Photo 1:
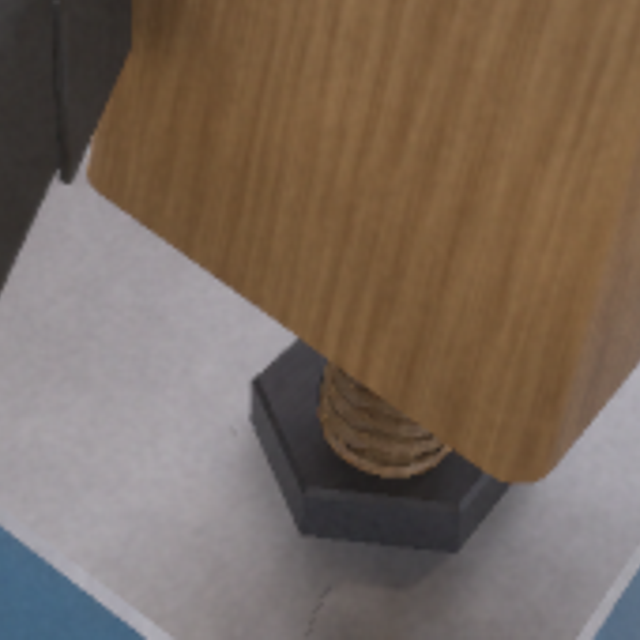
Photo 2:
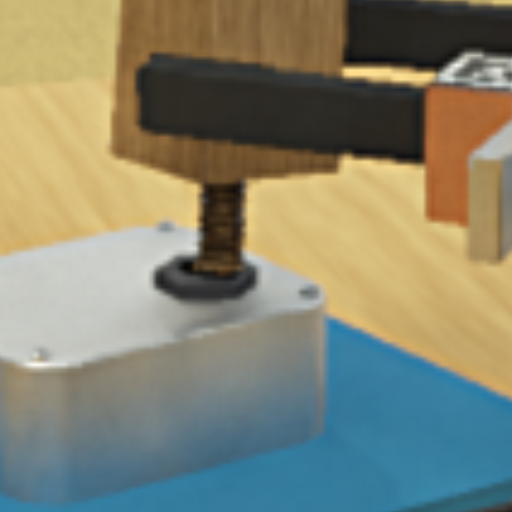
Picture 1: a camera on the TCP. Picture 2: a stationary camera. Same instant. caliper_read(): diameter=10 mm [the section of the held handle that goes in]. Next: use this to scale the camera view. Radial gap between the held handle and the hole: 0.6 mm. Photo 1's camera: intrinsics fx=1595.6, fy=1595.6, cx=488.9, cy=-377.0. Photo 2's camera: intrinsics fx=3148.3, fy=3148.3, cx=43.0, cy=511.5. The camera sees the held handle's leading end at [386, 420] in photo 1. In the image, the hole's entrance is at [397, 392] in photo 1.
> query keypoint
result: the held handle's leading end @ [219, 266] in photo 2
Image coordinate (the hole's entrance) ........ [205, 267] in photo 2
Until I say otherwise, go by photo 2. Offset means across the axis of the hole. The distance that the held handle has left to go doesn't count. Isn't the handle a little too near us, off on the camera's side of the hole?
Yes
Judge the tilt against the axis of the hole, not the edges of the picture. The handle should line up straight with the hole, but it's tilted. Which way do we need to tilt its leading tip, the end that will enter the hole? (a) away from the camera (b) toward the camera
a
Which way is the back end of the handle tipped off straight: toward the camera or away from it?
The back end is tipped away from the camera.
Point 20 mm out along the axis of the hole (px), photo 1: [418, 160]
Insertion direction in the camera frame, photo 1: [-0.09, 0.94, 0.33]
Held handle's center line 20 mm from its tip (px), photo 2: [224, 165]
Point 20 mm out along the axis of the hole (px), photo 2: [205, 168]
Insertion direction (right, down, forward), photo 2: [0.03, 0.92, 0.39]
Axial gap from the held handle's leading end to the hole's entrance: 0.07 cm
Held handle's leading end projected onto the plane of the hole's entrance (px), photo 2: [219, 270]
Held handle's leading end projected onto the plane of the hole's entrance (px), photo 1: [386, 427]
